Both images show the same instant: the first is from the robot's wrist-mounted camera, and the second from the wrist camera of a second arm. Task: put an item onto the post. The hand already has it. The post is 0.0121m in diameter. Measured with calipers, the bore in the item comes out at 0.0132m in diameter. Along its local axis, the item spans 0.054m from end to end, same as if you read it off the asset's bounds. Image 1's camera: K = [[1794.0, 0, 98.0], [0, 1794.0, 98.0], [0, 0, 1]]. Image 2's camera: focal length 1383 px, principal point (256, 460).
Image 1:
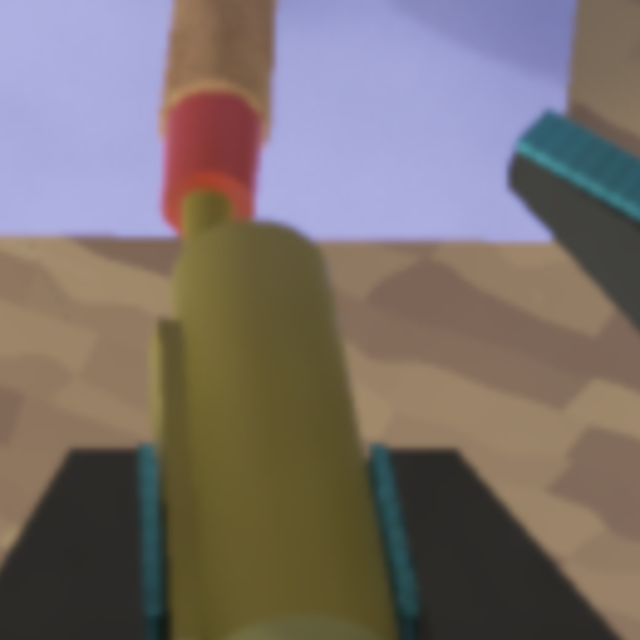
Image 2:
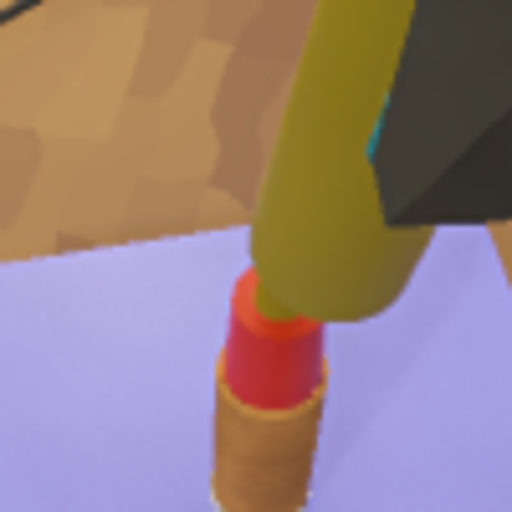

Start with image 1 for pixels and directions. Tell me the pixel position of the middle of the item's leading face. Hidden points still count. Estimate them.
(250, 282)

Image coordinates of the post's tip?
(202, 266)

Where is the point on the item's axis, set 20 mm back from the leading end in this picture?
(265, 407)

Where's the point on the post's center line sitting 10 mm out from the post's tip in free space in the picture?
(197, 330)

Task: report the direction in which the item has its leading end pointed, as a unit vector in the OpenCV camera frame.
[0.00, -0.51, 0.86]

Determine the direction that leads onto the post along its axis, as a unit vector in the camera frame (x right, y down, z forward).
[0.10, -0.60, 0.79]

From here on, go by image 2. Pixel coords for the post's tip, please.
(285, 246)

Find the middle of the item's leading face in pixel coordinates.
(330, 250)

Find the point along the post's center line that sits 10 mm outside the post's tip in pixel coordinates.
(292, 185)

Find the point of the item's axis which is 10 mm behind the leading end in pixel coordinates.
(353, 194)

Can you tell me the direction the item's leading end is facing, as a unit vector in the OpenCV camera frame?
[-0.17, 0.39, 0.91]

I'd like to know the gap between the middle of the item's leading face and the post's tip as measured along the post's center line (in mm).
5.8 mm

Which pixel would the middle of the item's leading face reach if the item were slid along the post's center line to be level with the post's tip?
(325, 283)

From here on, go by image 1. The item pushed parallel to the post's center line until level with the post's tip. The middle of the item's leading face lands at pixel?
(252, 246)

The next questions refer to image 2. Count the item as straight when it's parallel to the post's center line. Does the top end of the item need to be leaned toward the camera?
No

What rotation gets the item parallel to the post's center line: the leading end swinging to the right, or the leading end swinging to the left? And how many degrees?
Right, 8°

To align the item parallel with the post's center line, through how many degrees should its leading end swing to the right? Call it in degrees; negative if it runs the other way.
8

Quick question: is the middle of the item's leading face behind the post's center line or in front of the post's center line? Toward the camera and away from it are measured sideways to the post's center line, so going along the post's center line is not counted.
In front

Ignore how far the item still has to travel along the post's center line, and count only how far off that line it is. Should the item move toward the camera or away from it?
away

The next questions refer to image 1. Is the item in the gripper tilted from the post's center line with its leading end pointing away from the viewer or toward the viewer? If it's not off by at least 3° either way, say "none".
Away

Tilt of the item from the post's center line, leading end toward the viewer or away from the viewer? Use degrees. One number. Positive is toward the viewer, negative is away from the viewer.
-6
